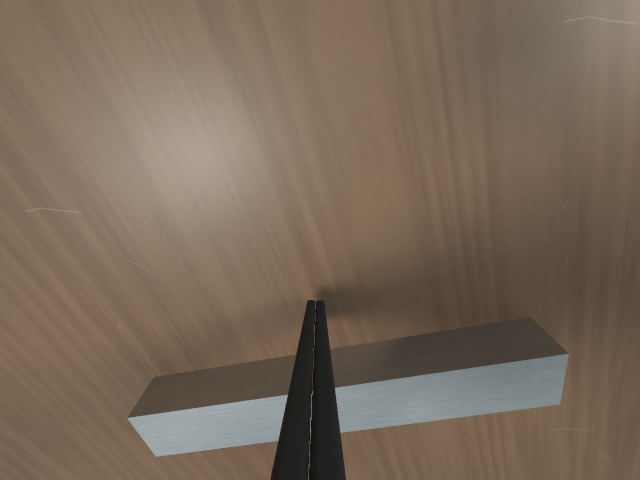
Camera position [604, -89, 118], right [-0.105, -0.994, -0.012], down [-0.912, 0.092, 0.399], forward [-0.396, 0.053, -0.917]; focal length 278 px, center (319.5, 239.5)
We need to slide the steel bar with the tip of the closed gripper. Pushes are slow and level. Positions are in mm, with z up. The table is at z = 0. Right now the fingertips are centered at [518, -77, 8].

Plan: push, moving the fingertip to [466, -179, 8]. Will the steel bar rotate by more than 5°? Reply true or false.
true

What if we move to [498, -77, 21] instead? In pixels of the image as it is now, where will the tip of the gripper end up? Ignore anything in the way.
[319, 366]
